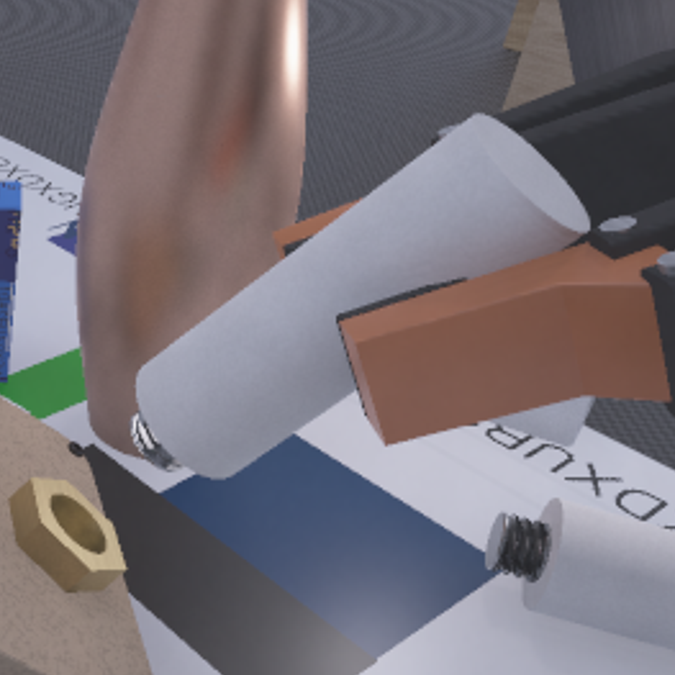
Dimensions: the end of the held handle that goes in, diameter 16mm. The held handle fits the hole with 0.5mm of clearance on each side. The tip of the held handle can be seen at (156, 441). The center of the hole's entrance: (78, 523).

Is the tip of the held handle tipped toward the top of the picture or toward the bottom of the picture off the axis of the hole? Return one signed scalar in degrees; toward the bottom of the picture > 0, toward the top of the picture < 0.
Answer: -5
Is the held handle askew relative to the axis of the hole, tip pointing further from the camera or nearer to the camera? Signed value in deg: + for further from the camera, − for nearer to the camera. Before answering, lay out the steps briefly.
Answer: If it were straight, the held handle would be seen about 71° from end-on
It's seen about 55° from end-on
Its back end leans 71 - 55 = 16° nearer to the camera, so its tip points further from the camera
Answer: 16
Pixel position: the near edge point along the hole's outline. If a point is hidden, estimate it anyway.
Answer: (66, 534)
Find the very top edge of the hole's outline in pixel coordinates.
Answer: (52, 495)
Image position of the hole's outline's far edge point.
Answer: (89, 512)
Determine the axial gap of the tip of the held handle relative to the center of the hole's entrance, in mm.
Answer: 25.8
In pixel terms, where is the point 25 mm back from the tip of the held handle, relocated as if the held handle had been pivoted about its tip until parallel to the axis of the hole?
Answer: (240, 365)
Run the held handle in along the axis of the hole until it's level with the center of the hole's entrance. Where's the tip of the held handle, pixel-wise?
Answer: (77, 513)
